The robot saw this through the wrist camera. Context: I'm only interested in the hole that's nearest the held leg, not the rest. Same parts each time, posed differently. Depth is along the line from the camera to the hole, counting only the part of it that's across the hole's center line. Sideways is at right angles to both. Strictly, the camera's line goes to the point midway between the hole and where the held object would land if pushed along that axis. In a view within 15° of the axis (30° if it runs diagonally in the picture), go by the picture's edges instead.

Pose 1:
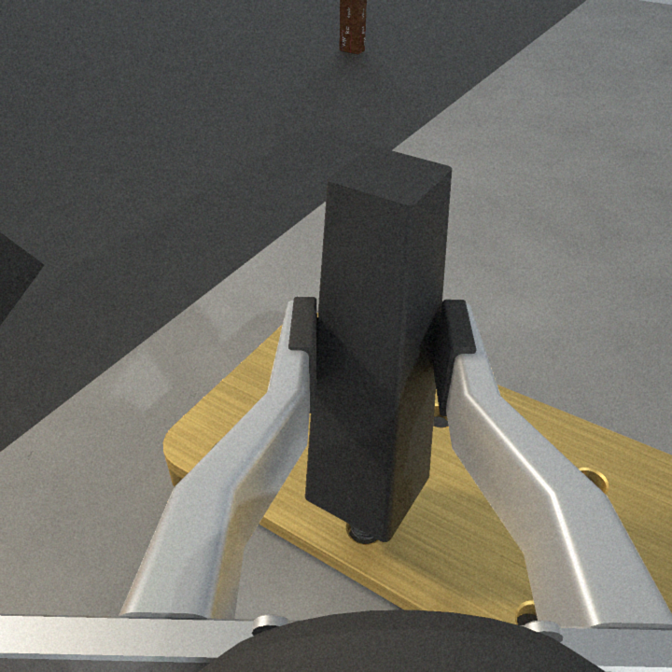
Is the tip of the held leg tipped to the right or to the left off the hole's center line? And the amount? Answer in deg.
0°
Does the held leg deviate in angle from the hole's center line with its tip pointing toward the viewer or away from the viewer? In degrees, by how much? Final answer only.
0°
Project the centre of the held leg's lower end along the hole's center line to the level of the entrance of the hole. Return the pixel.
(365, 527)

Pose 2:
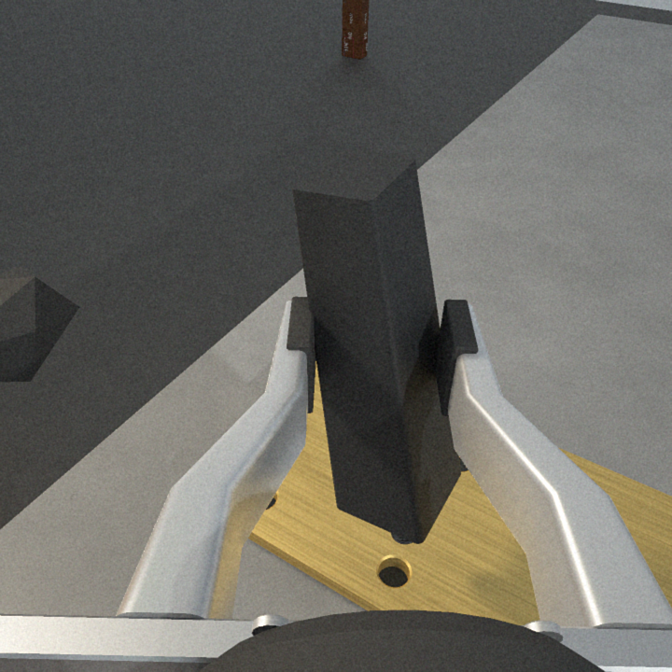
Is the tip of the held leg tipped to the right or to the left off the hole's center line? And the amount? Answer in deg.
9° right
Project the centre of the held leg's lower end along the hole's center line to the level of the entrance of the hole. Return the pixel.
(399, 573)

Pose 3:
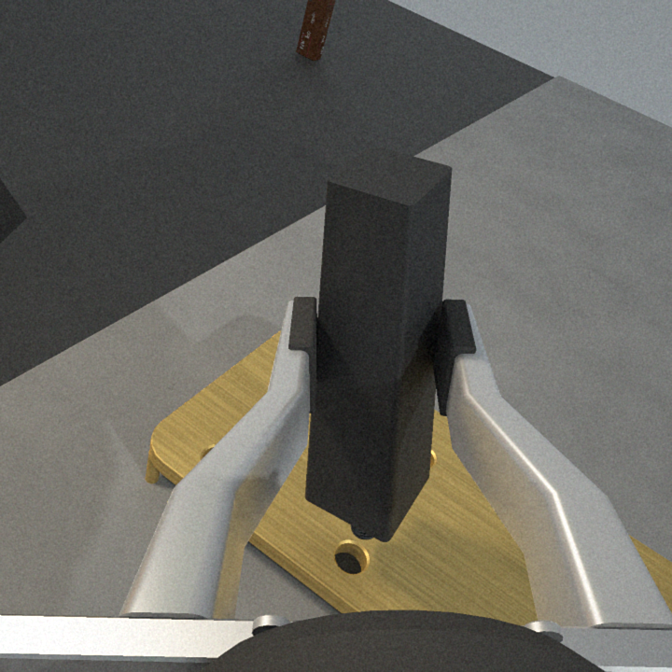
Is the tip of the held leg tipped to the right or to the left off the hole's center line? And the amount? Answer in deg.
13° right
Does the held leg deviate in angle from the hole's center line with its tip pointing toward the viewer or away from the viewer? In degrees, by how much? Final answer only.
8° away
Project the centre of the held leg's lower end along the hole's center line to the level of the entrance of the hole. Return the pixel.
(354, 545)

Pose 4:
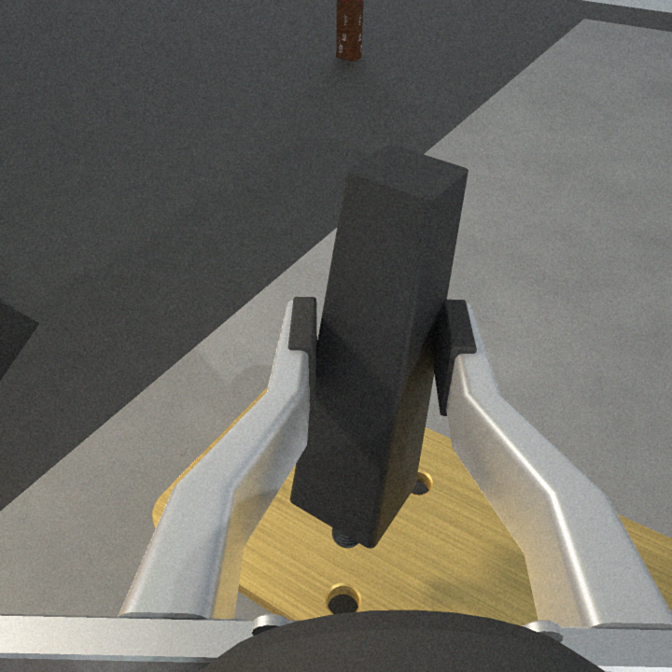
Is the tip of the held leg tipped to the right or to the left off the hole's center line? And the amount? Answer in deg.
4° left
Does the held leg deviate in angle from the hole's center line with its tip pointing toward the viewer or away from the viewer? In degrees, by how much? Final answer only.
3° toward
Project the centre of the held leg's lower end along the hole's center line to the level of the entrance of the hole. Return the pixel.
(344, 580)

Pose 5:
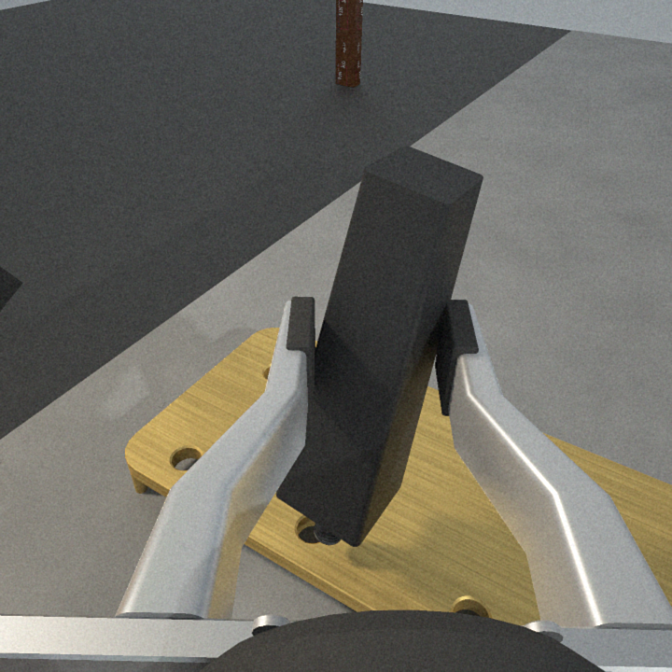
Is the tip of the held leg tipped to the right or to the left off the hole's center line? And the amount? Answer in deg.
9° left
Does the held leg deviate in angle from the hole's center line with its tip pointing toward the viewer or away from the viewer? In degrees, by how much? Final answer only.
1° away
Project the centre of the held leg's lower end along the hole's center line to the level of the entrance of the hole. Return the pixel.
(328, 549)

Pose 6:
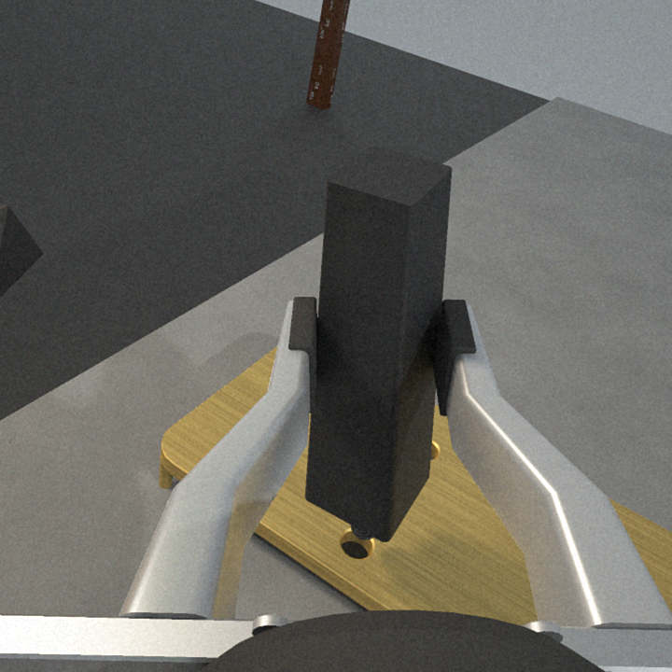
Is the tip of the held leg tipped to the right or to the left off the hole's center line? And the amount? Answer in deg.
9° right
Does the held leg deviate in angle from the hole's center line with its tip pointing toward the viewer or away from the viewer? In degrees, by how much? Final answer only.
8° away
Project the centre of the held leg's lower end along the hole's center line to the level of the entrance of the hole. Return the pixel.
(357, 549)
